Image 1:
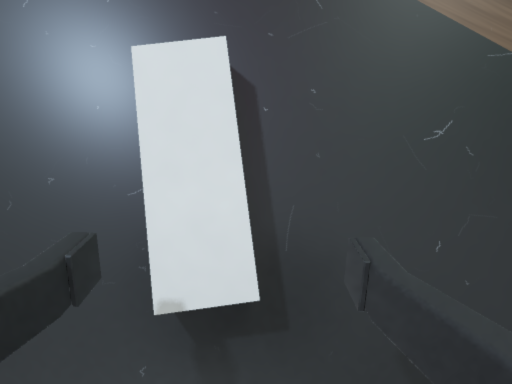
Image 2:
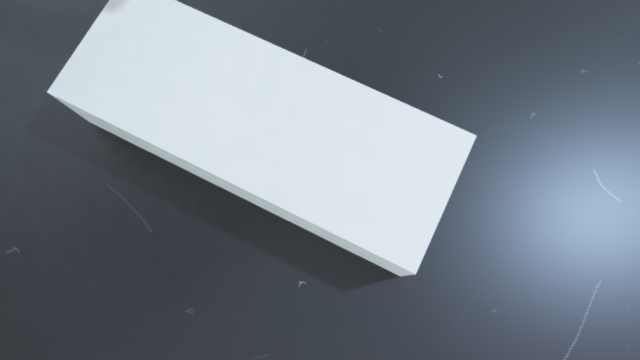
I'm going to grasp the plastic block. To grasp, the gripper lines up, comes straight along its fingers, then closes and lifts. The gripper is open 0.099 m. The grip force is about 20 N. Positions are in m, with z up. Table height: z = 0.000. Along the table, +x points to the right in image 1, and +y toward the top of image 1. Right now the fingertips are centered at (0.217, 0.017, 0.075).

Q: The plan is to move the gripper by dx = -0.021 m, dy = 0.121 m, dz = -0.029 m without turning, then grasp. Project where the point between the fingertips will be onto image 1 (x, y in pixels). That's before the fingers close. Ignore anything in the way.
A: (190, 25)

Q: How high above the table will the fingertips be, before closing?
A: 0.045 m

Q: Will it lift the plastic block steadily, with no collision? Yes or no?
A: No
